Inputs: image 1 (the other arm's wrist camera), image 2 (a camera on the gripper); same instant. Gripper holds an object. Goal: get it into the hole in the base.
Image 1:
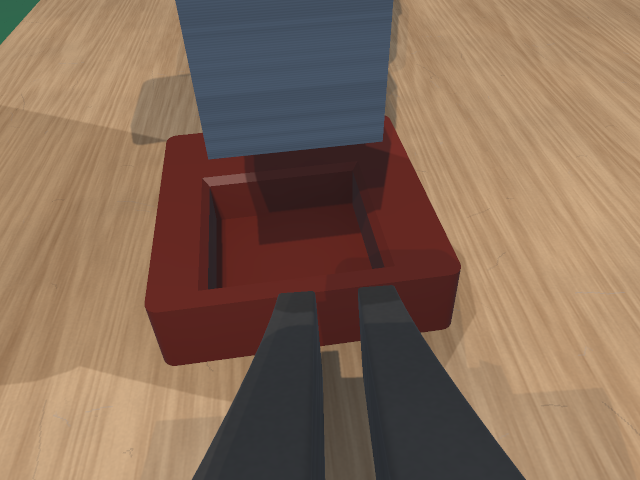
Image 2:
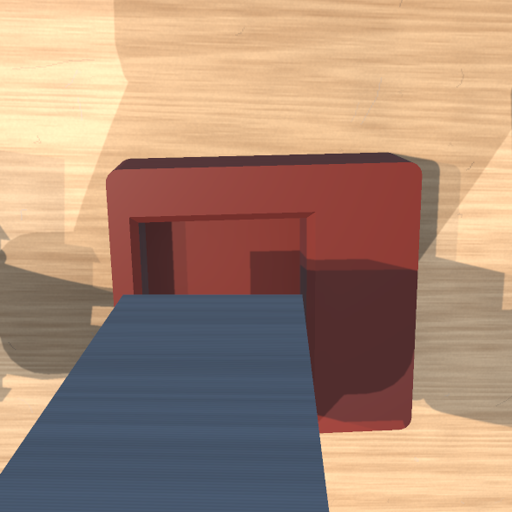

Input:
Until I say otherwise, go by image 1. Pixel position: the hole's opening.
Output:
(288, 217)
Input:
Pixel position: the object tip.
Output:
(287, 103)
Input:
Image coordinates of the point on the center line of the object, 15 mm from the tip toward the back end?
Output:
(283, 41)
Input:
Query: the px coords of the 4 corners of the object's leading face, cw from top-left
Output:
(208, 70), (351, 57), (382, 142), (208, 160)
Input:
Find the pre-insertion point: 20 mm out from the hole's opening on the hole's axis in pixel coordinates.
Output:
(282, 154)
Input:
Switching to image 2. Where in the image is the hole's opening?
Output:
(225, 302)
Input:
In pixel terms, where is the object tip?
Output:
(214, 376)
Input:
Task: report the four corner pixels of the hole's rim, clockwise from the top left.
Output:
(137, 224), (307, 219), (307, 375), (146, 381)
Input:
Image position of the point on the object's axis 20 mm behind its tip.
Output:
(203, 433)
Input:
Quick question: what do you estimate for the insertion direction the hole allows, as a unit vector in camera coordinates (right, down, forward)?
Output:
[-0.05, -0.20, 0.98]
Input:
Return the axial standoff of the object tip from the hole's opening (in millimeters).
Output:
35
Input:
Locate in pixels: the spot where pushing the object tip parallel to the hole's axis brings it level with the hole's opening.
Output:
(214, 310)
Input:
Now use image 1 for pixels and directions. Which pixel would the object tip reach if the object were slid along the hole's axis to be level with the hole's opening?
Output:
(297, 222)
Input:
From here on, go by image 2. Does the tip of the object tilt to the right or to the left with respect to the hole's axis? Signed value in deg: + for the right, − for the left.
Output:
6
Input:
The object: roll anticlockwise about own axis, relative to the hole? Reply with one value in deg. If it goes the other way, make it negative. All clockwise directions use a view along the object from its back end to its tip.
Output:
0
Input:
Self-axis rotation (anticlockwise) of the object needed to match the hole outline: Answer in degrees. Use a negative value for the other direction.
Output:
0
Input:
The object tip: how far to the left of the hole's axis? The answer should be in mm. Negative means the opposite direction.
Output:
3
